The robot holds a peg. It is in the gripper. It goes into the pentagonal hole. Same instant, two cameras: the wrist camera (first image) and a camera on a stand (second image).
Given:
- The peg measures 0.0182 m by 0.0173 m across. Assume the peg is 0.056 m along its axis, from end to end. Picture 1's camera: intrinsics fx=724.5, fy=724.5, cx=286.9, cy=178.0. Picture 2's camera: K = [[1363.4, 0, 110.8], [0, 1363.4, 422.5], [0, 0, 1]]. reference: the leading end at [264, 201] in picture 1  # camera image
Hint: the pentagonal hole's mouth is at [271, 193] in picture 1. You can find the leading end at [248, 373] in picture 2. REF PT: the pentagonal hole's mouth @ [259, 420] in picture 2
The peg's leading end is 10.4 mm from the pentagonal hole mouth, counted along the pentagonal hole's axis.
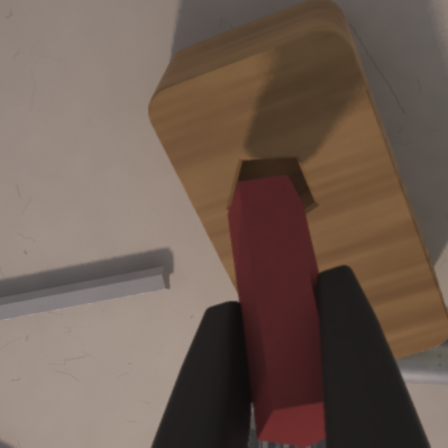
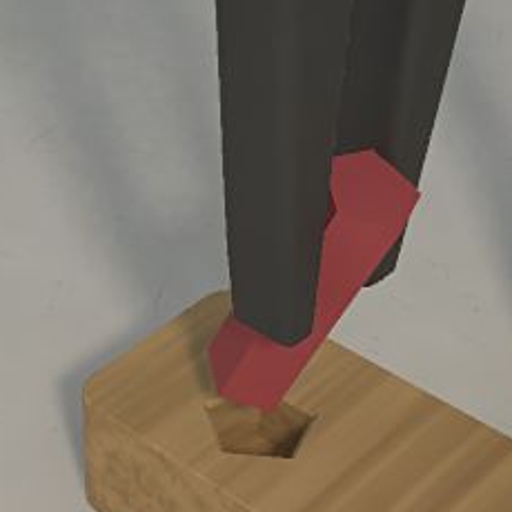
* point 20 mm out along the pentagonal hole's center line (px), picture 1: [269, 235]
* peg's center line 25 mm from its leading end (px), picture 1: [280, 287]
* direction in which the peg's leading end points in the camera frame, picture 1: [-0.15, -0.71, 0.69]
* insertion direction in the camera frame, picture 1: [0.01, -0.45, 0.89]
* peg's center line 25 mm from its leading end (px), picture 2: [298, 298]
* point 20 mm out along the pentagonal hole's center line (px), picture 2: [266, 345]
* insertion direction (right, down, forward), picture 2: [0.01, 0.72, 0.69]
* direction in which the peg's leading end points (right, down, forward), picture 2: [-0.28, 0.52, 0.81]
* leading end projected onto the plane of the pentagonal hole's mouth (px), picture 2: [245, 412]
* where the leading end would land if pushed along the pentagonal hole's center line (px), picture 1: [266, 181]

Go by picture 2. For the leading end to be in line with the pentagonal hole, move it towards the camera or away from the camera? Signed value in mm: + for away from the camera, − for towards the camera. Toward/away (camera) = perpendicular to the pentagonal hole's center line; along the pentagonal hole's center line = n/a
-2.2

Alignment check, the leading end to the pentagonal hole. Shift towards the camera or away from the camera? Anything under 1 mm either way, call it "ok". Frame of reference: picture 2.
towards

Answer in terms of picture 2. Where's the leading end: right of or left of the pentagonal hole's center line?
left

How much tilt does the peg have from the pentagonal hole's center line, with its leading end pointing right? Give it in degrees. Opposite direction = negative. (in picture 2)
-18

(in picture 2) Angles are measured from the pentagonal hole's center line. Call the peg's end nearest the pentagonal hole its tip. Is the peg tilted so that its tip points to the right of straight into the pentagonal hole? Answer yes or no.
no

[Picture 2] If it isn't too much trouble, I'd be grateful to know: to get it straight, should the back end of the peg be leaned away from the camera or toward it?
Away
